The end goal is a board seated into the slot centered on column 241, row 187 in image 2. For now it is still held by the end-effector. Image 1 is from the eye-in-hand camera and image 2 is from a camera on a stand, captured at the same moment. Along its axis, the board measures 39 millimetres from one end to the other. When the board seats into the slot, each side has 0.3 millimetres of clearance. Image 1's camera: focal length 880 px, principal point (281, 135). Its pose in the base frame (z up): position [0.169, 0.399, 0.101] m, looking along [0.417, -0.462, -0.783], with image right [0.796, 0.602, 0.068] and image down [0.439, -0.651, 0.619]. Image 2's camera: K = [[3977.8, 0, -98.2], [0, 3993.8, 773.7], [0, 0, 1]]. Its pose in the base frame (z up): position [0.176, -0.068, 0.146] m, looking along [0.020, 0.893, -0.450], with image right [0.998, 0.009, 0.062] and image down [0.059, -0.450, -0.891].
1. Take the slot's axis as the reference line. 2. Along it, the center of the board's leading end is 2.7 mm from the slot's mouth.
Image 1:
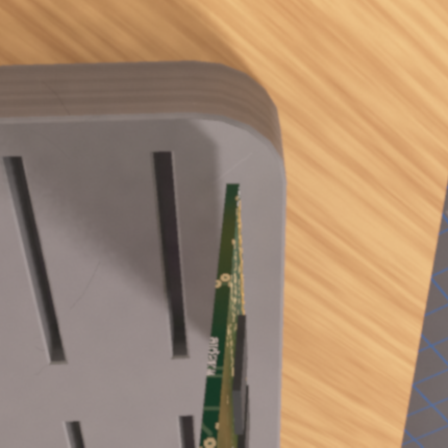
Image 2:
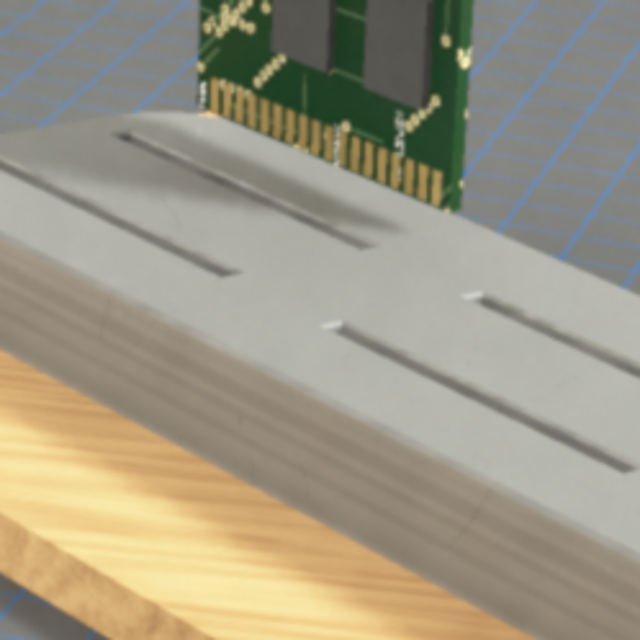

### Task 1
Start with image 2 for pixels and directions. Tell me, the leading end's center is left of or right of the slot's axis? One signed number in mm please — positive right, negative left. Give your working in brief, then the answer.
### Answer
Leading end at (324, 158), slot at (241, 187)
Gap along the axis ≈ 2.7 mm
Pushed straight in, it lands at (321, 183)
Its miss has a component of 79.4 px right
Scale that way ≈ 9.73 px/mm
Offset = 79.4 / 9.73 = 8.2 mm
Answer: 8.2

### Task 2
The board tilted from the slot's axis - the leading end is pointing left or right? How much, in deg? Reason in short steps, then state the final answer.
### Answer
Leading end at (324, 158)
10 mm back along its center line: (328, 64)
If it were straight, that would be at (335, 63)
The difference has a component of 6.6 px left
At about 9.85 px/mm, that's 6.6 / 9.85 = 0.7 mm
Its tail end leans asin(0.7 / 10) = 4° that way, so its leading end points right
Answer: 4° right

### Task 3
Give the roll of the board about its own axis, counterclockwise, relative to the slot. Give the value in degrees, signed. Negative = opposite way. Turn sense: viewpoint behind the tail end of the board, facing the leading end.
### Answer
1

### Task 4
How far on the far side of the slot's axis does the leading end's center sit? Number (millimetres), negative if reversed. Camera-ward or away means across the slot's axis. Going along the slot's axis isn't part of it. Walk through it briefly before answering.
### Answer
Image 2: leading end at (324, 158), slot at (241, 187)
Image 1: leading end at (237, 290), slot at (172, 265)
Let g be the gap along the axis, d the offset away from image 2's camera, and s the offset to the right in image 2
s ≈ 8.2 mm
In image 2 it looks 3.8 mm out along the axis: 0.95 g + 0.31 d = 3.8
In image 1 it looks 3.1 mm out along the axis: 0.73 g - 0.54 d + 0.42 s = 3.1
Solving: g = 2.6 mm, d = 4.2 mm
Answer: 4.2

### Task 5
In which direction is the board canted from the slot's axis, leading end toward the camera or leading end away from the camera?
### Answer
away

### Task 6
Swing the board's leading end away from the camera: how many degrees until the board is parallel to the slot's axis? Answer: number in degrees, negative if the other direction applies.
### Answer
-3

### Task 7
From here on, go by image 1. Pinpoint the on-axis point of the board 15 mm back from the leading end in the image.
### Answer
(230, 383)

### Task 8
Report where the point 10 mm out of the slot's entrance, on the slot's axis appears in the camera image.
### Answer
(169, 323)

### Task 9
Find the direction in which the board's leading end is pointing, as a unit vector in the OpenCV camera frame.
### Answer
[0.02, -0.62, 0.79]

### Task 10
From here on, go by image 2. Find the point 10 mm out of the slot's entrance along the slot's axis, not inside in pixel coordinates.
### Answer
(251, 93)

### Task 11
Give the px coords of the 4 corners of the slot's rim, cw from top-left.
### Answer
(113, 134), (130, 131), (378, 245), (361, 248)

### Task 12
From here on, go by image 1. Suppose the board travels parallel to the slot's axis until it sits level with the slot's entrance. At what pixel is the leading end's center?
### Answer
(237, 275)

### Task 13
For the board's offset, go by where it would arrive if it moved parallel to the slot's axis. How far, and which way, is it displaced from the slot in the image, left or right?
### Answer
8.9 mm right
